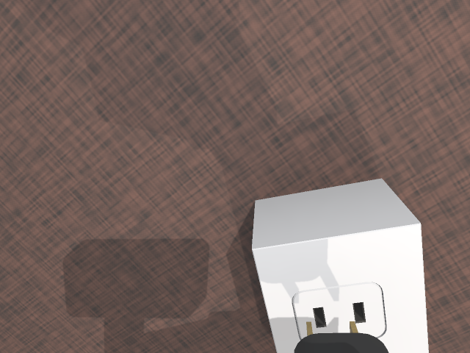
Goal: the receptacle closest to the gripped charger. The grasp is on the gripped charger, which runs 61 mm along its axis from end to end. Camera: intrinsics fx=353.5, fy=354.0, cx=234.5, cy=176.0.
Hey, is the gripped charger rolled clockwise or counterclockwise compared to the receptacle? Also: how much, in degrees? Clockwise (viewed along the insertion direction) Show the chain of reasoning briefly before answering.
Across its tip, its midline runs from (306, 330) to (354, 329)
Matched to the receptacle, that would run from (307, 332) to (354, 327)
So it's rolled about 6° clockwise
Final answer: 6 degrees clockwise
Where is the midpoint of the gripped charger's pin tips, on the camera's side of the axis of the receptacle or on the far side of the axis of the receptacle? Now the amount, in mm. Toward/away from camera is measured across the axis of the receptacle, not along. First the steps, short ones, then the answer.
Tip at (330, 330), receptacle at (339, 315)
Gap along the axis ≈ 8.4 mm
Pushed straight in, it lands at (326, 310)
Its miss has a component of 6.7 px towards the camera
Scale that way ≈ 2.49 px/mm
Offset = 6.7 / 2.49 = 2.7 mm
Final answer: 2.7 mm to the camera's side
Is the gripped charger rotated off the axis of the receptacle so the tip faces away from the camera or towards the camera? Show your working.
If it were straight, the gripped charger would be seen about 44° from end-on
It's seen about 36° from end-on
Its back end leans 44 - 36 = 8° towards the camera, so its tip points away from the camera
Final answer: Away
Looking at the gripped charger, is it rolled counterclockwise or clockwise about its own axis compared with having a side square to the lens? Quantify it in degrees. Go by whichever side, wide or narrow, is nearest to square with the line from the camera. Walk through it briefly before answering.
Across its tip, its midline runs from (306, 330) to (354, 329)
Square to the camera, that would run from (307, 333) to (354, 327)
So it's rolled about 8° clockwise
Final answer: 8 degrees clockwise
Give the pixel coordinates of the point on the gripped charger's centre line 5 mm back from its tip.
(332, 341)
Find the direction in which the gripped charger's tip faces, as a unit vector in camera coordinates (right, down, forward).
[0.13, -0.21, 0.97]
